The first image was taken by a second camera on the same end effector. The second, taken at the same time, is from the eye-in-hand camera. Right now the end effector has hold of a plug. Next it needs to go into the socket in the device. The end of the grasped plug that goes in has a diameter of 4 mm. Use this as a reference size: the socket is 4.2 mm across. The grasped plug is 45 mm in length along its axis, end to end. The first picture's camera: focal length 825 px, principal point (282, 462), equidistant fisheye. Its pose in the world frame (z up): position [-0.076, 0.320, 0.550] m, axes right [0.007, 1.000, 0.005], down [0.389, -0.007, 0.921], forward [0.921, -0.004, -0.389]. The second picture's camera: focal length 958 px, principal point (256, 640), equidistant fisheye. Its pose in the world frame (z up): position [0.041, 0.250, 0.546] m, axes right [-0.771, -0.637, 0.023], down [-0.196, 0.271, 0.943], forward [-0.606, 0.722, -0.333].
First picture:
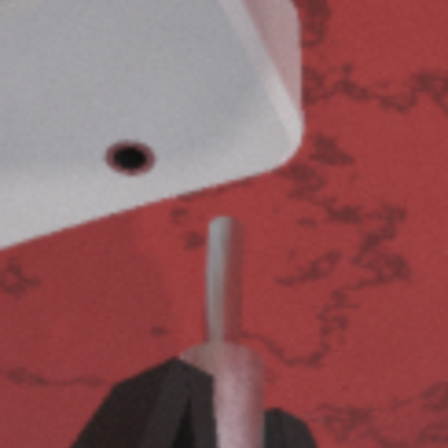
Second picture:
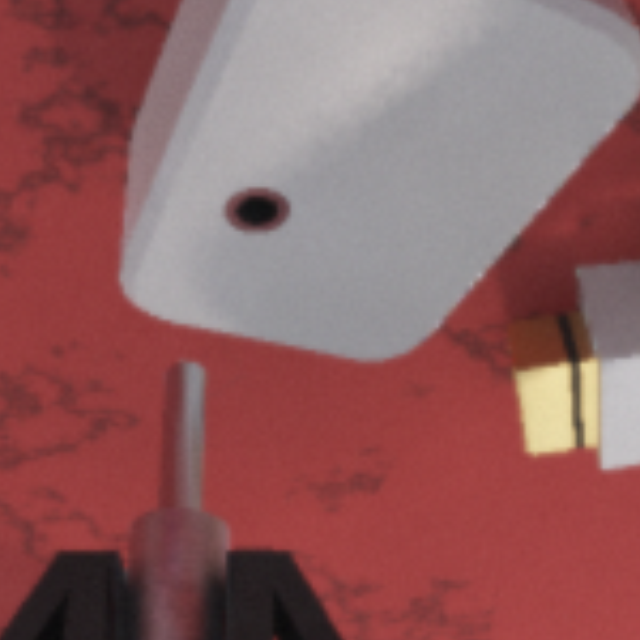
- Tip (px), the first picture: (226, 223)
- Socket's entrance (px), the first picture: (130, 158)
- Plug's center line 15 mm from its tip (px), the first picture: (222, 338)
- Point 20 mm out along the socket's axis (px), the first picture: (112, 289)
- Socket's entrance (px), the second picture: (257, 210)
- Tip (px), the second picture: (186, 369)
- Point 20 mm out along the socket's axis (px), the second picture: (262, 376)
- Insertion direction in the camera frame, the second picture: [-0.02, -0.94, 0.33]
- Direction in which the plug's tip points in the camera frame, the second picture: [0.00, -0.93, 0.36]
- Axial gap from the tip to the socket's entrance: 11.8 mm
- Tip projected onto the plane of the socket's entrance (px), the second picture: (187, 279)
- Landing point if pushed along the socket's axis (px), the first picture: (230, 149)
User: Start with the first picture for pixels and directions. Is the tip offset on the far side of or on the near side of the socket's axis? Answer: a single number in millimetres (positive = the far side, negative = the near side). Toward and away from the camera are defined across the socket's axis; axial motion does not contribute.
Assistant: -3.0
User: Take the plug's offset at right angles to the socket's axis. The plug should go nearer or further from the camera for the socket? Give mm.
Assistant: Further, 3.0 mm.
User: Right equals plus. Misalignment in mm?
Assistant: 12.1 mm
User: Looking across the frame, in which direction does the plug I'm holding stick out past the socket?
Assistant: To the right.
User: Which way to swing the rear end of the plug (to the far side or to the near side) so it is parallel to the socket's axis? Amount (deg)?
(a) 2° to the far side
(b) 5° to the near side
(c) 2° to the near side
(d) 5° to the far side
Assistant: c
